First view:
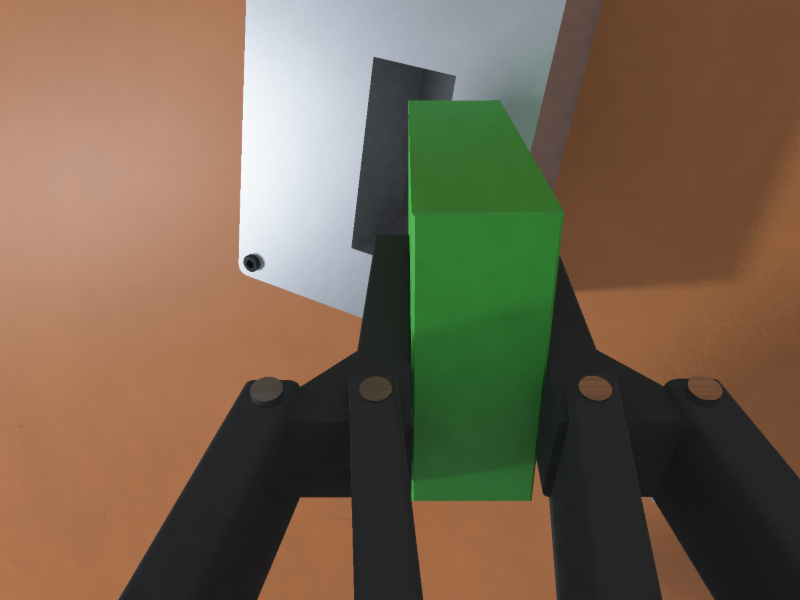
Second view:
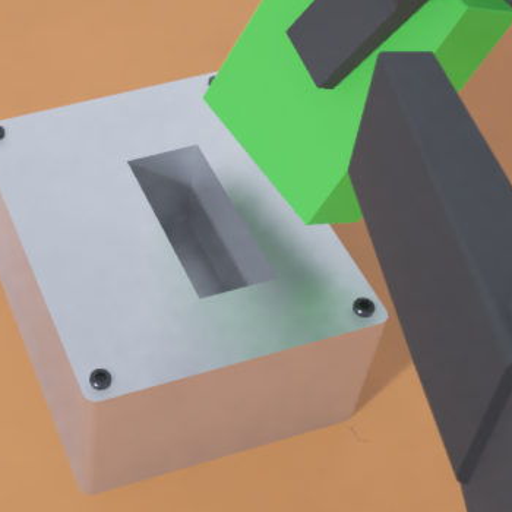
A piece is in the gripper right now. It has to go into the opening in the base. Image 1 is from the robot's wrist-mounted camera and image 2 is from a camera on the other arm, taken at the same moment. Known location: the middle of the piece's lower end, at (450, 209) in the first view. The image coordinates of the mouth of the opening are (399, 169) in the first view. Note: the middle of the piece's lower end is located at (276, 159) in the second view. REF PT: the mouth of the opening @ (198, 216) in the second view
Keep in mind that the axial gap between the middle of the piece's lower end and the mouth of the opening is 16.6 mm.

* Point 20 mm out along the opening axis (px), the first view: (364, 188)
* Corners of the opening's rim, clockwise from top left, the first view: (373, 56), (456, 75), (422, 271), (351, 248)
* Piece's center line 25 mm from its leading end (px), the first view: (458, 252)
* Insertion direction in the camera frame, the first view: [0.42, -0.39, 0.82]
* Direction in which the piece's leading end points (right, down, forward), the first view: [0.00, -0.47, 0.88]
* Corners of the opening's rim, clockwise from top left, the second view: (126, 161), (197, 144), (277, 278), (199, 299)
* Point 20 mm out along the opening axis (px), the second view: (205, 168)
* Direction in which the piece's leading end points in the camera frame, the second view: [-0.37, 0.74, 0.56]
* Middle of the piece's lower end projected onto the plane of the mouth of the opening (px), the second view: (268, 199)
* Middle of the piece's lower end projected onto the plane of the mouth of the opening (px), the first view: (473, 191)

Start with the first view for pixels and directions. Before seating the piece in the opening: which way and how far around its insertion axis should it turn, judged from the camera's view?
clockwise 9°

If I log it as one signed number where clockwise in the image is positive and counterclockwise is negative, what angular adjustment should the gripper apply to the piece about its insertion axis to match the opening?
9°

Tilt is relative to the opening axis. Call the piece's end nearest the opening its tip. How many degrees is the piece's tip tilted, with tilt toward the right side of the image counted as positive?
-25°

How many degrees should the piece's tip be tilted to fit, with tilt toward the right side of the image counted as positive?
25°

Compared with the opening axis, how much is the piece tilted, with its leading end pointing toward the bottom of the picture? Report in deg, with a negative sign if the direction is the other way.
-3

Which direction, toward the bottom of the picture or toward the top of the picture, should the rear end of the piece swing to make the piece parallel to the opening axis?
Up

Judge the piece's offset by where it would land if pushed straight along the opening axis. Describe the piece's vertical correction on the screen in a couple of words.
Move it up

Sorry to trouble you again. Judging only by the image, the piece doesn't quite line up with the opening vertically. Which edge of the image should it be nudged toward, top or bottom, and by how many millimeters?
Top, 3.4 mm

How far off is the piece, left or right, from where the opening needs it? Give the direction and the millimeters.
21.3 mm right
